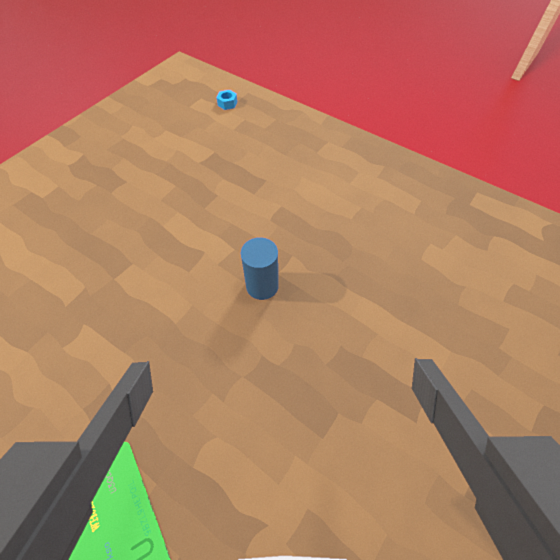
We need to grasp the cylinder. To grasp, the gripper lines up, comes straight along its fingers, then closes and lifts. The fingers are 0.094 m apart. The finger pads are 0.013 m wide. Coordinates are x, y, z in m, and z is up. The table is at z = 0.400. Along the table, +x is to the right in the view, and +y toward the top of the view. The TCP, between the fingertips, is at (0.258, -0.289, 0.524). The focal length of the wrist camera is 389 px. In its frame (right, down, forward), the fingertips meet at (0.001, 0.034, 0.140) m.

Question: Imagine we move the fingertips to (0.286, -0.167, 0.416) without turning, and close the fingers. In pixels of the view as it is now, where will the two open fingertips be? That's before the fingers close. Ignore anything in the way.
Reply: (257, 263) and (381, 261)

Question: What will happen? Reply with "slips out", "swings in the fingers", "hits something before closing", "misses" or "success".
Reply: hits something before closing

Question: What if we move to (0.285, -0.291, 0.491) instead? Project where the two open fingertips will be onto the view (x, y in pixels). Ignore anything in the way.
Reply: (235, 403) and (455, 401)

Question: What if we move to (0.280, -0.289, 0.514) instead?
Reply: (215, 384) and (462, 381)

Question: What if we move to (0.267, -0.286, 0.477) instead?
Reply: (200, 400) and (402, 397)

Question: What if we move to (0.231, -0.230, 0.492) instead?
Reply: (136, 282) and (321, 279)

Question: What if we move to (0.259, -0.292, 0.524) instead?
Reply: (152, 384) and (416, 381)

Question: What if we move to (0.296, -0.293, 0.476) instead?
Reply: (263, 416) and (468, 414)

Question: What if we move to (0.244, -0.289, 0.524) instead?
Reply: (113, 376) and (374, 373)
